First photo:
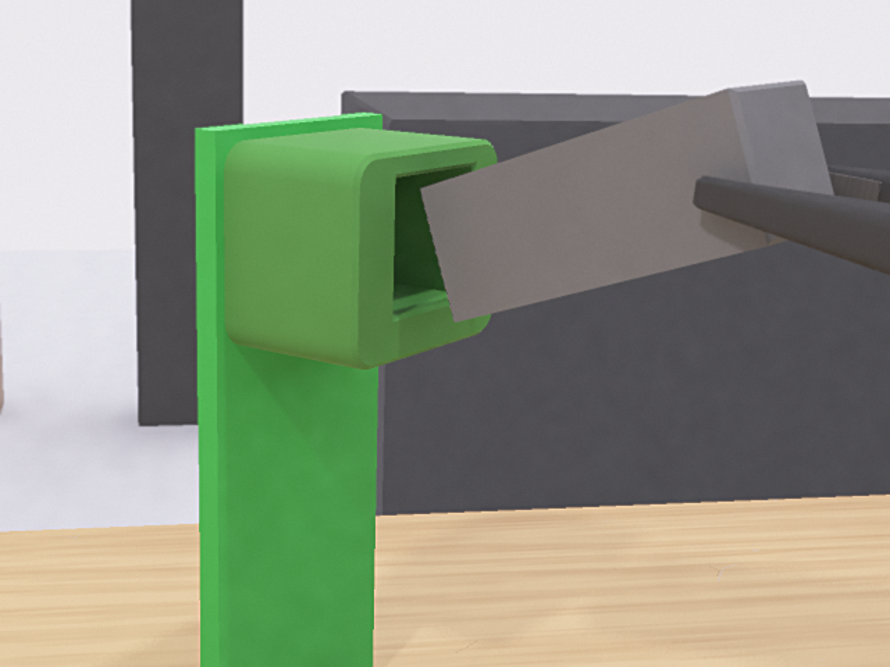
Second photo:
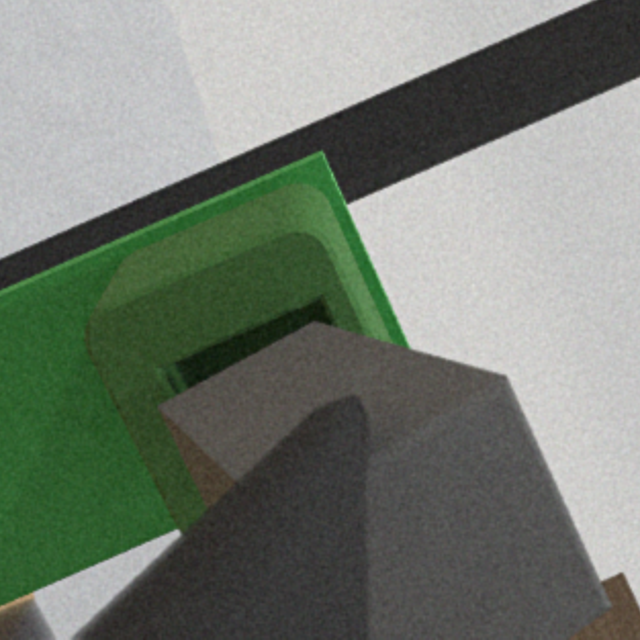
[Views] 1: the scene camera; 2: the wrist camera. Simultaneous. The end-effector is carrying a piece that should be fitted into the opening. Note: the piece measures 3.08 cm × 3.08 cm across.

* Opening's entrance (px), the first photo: [436, 239]
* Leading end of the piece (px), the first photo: [476, 247]
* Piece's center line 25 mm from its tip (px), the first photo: [560, 223]
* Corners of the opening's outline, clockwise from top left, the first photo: [397, 178], [474, 166], [470, 295], [395, 317]
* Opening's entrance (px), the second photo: [276, 409]
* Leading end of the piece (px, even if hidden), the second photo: [273, 439]
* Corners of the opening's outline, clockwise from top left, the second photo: [161, 370], [320, 300], [388, 448], [233, 516]
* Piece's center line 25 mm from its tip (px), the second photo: [312, 466]
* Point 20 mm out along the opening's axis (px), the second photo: [273, 456]
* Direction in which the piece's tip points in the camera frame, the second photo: [-0.35, 0.06, 0.94]
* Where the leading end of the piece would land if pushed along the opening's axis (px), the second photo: [275, 415]
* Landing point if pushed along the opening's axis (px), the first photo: [438, 242]

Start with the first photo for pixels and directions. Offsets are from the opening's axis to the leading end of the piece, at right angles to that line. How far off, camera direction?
1 mm too far from the camera.

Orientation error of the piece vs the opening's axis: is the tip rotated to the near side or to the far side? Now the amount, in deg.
Far side, 10°

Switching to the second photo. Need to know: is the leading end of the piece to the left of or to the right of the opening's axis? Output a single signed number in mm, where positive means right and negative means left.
0

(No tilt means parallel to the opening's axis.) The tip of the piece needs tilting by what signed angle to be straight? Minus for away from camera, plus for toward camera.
+15°
